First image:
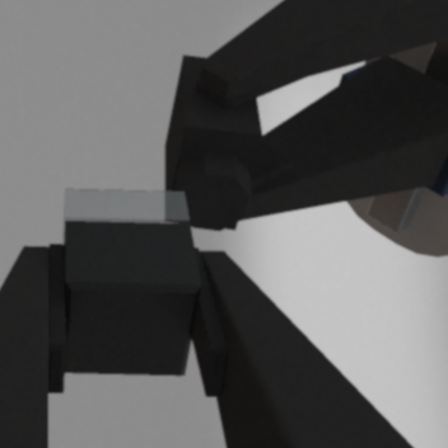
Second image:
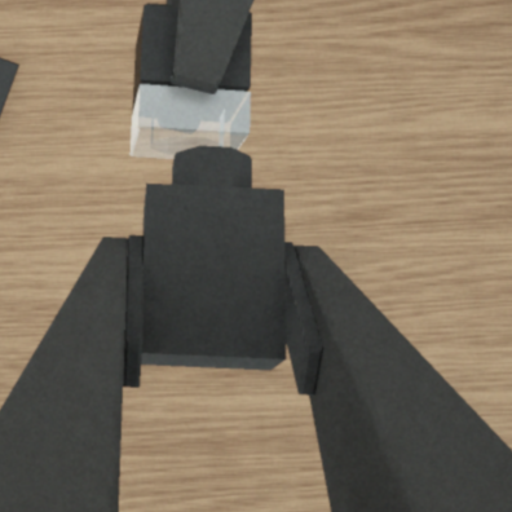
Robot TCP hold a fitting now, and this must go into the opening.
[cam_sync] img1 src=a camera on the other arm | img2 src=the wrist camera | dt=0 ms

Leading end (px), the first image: x=213, y=203
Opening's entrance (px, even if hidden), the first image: x=119, y=234
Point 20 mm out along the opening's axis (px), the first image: x=114, y=167
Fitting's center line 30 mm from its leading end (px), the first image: x=207, y=114
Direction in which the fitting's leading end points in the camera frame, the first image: [-0.11, 0.62, -0.77]
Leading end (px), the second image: x=211, y=159
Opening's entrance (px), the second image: x=186, y=146
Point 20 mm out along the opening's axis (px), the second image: x=182, y=252
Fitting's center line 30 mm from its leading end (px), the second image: x=208, y=338
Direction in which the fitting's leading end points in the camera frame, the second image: [0.04, -0.96, 0.29]
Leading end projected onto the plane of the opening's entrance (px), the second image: x=212, y=120
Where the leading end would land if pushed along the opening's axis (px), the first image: x=218, y=227
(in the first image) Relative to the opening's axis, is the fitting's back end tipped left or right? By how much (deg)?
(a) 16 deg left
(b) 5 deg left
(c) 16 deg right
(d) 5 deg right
d
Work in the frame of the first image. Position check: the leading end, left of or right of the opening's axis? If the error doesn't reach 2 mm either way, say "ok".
Right
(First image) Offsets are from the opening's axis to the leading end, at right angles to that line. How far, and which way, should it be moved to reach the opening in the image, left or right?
16.8 mm left
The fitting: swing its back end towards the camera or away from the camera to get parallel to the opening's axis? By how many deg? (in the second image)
Away, 6 deg
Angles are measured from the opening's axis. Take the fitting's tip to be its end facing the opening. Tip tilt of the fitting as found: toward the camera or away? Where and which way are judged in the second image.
As found, the tip is tilted 6° away from the camera.
